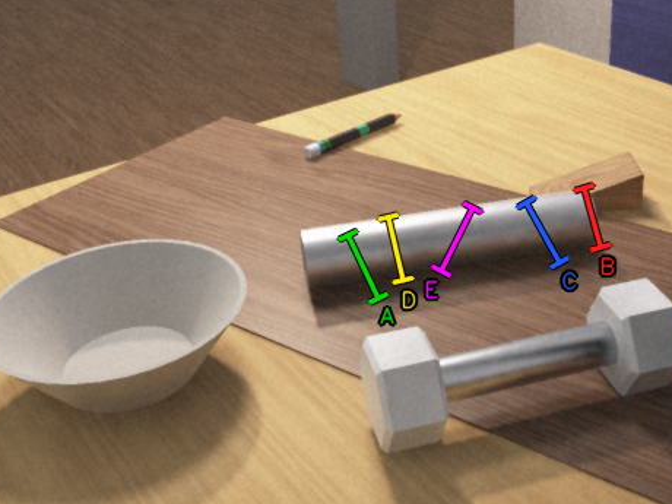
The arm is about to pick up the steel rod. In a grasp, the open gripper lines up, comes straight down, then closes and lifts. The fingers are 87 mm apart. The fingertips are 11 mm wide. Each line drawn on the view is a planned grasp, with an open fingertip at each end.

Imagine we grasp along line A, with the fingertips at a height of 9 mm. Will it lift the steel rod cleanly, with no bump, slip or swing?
No
